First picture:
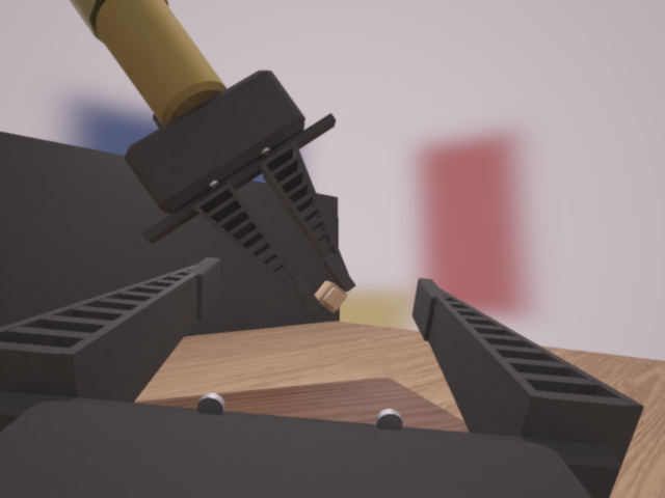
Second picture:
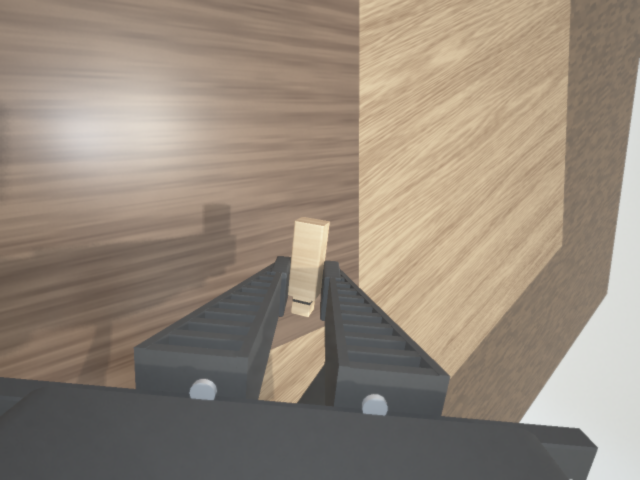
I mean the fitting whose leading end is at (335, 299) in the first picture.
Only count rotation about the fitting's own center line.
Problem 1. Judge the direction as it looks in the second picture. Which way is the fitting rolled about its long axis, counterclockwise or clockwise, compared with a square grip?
Clockwise
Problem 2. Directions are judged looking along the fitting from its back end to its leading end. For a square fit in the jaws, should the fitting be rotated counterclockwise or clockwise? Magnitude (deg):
15° counterclockwise
